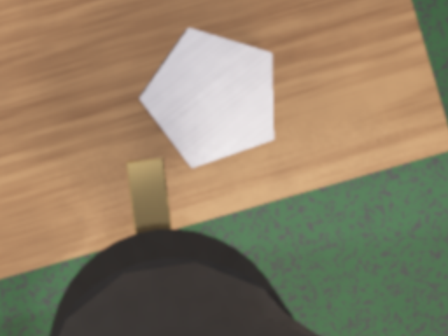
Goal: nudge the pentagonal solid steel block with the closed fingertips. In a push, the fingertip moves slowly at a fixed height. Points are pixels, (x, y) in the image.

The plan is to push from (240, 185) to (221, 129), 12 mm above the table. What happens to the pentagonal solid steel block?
It slides along with almost no turn.
